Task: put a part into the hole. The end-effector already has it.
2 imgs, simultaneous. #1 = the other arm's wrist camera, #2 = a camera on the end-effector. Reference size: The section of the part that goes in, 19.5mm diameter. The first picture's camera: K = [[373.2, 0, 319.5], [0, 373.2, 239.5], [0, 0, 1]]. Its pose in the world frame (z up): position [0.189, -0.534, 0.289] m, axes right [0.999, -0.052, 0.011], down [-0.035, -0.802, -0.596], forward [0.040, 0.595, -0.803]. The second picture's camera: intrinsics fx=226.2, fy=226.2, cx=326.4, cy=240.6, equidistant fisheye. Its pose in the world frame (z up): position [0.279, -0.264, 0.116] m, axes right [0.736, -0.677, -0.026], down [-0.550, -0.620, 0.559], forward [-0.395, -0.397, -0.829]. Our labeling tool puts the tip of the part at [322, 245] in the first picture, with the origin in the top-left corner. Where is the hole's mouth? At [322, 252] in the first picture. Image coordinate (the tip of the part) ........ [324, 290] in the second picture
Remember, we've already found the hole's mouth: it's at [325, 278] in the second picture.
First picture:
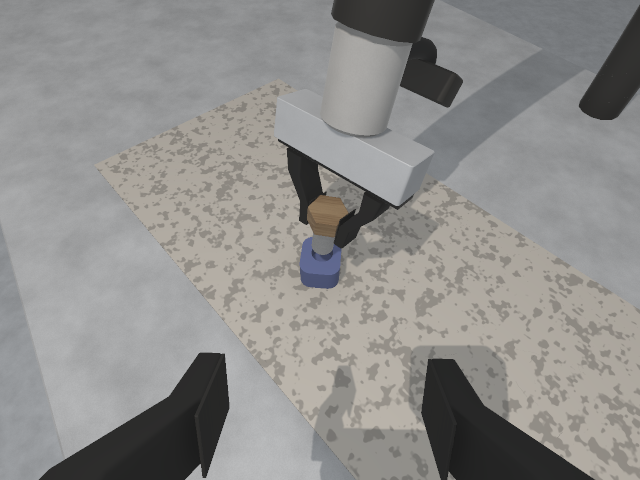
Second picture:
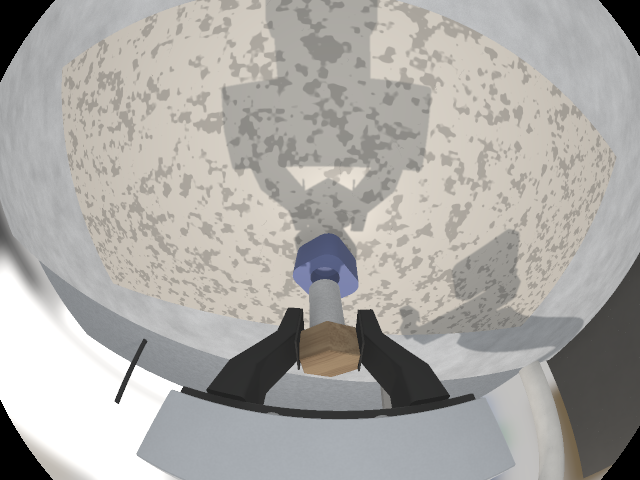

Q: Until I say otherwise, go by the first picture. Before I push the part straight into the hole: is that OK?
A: No. Swing the part's rear end 4 deg left and 3 deg farther from the camera, pivoting on its tip. Then push it straight in.
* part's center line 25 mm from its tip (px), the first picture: [325, 229]
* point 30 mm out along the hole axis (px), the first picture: [322, 232]
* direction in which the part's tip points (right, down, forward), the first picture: [-0.08, 0.55, 0.83]
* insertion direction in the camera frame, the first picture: [-0.01, 0.60, 0.80]
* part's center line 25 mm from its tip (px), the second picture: [326, 321]
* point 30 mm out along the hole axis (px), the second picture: [323, 313]
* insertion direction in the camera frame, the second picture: [0.03, -0.56, 0.83]
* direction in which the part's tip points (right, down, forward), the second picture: [-0.07, -0.56, 0.83]
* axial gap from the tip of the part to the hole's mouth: 11 mm
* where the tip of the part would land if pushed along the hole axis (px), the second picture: [324, 278]
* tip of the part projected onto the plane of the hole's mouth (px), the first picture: [322, 252]
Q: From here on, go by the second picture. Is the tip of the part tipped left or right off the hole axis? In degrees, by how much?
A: 5 deg left
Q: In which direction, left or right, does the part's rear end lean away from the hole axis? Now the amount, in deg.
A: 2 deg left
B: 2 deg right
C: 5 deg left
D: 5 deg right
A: D
